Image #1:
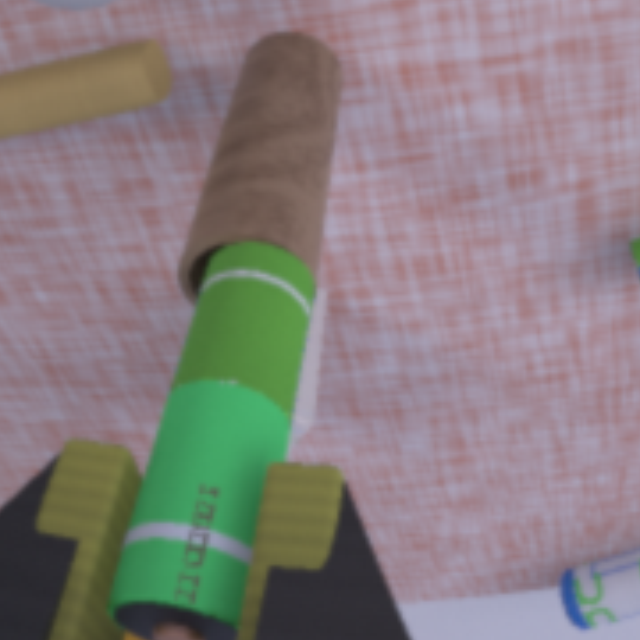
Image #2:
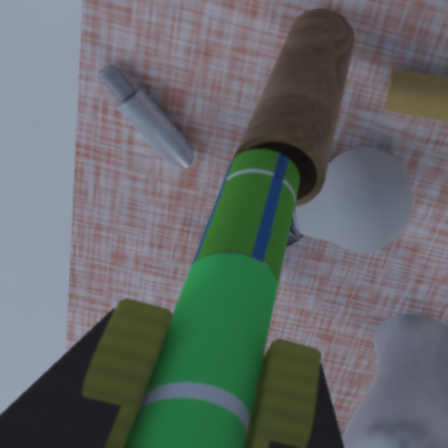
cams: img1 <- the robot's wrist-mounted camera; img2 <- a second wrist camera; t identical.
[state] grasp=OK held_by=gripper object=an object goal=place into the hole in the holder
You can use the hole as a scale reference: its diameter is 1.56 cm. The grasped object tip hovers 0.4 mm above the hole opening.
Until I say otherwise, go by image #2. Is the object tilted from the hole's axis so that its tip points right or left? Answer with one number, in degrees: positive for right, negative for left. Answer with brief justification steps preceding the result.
Tip at [264, 175]
30 mm back along its center line: [220, 326]
If it were straight, that would be at [211, 324]
The difference has a component of 9.1 px right
At about 6.82 px/mm, that's 9.1 / 6.82 = 1.3 mm
Its rear end leans asin(1.3 / 30) = 2° that way, so its tip points left
Answer: -2
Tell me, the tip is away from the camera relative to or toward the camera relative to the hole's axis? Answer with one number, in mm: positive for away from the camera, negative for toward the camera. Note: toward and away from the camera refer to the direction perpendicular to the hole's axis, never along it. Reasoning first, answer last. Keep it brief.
Image #2: tip at [264, 175], hole at [278, 172]
Image #1: tip at [261, 280], hole at [246, 285]
Let g be the gap along the axis, d the offset away from image #2's camera, and s the offset to the right in image #2
s ≈ -2.5 mm
In image #2 it looks 1.2 mm out along the axis: 0.71 g + 0.71 d + 0.01 s = 1.2
In image #1 it looks -1.1 mm out along the axis: 0.72 g - 0.65 d + 0.24 s = -1.1
Solving: g = 0.5 mm, d = 1.3 mm
Answer: +1.3
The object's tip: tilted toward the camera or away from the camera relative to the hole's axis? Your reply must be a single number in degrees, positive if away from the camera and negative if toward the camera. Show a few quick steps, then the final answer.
If it were straight, the object would be seen about 46° from end-on
It's seen about 46° from end-on
Its rear end leans 46 - 46 = 0°
Answer: 0
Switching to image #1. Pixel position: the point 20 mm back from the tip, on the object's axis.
[232, 398]
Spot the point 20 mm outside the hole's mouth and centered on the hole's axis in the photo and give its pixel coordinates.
[222, 403]
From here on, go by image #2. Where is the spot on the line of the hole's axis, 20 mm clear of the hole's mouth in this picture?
[249, 261]
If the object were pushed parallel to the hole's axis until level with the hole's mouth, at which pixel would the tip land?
[264, 173]
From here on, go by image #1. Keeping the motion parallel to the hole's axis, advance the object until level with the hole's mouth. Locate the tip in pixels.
[262, 278]
